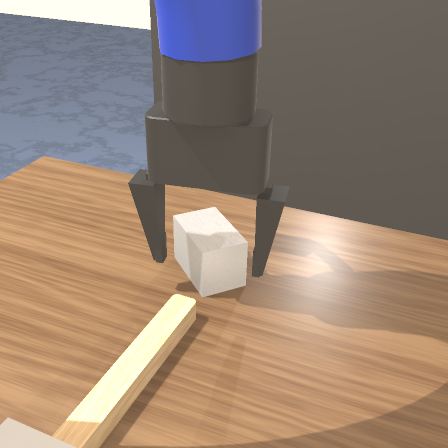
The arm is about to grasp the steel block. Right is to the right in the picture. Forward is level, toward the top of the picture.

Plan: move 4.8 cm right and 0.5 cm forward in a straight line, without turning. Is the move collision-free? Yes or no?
No
